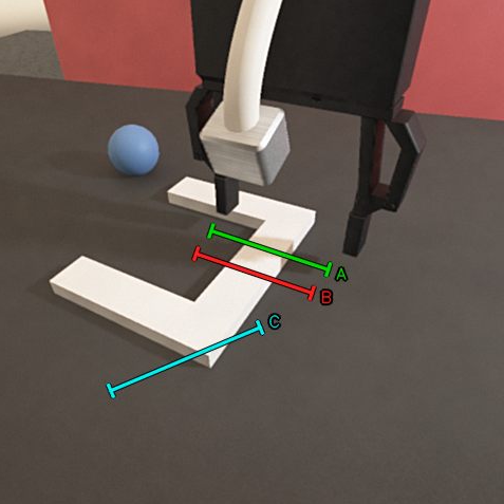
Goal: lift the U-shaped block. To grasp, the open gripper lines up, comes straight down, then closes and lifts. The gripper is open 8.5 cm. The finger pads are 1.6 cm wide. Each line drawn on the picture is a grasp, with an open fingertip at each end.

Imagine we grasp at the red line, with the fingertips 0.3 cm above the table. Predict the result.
It's held firmly, and lifts cleanly.
